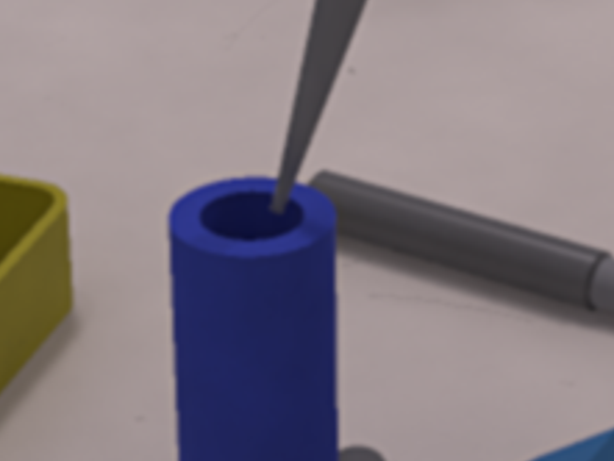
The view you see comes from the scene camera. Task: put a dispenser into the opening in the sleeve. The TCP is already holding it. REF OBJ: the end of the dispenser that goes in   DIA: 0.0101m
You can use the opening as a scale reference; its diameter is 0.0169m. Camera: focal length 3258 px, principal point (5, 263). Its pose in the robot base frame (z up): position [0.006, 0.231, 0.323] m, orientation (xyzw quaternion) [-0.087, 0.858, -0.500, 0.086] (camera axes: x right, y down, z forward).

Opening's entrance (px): (251, 215)
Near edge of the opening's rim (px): (252, 241)
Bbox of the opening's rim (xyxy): [199, 190, 304, 241]
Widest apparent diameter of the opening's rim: 105 px
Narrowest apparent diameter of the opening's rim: 50 px
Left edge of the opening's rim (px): (199, 216)
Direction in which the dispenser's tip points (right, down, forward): [-0.23, 0.88, 0.42]
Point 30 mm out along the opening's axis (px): (247, 45)
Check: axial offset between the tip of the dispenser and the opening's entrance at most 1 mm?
Yes
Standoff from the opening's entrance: 0 mm
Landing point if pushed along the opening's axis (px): (277, 212)
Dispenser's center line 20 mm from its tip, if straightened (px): (274, 98)
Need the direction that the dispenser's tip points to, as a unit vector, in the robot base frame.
[0.27, 0.13, -0.96]
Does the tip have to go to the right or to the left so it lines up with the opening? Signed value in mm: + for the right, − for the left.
-4
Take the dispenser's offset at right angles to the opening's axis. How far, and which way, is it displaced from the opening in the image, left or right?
4 mm right
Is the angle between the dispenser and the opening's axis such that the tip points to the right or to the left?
Left
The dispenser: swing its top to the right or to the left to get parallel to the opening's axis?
Left
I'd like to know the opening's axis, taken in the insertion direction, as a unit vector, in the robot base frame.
[0.00, 0.00, -1.00]
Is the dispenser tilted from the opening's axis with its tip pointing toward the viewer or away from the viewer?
Toward
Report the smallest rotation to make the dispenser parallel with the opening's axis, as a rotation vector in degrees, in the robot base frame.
[-7, 16, 0]
